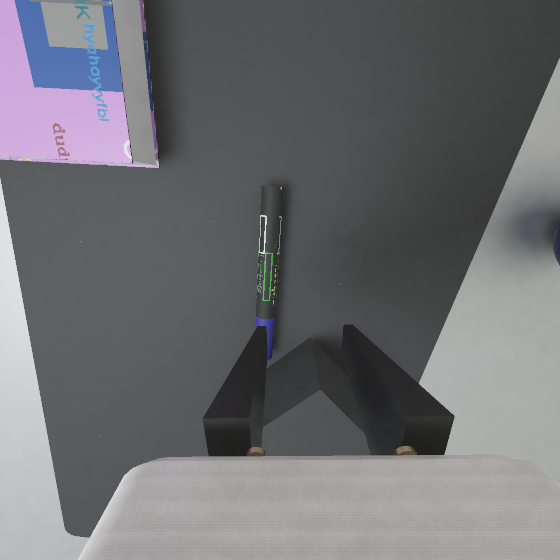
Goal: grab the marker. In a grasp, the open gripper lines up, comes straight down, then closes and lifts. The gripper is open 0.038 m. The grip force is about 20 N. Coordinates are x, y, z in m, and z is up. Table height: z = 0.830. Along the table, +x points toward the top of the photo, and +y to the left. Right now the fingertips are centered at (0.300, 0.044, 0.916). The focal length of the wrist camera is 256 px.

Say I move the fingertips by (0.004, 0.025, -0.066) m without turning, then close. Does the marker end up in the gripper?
No
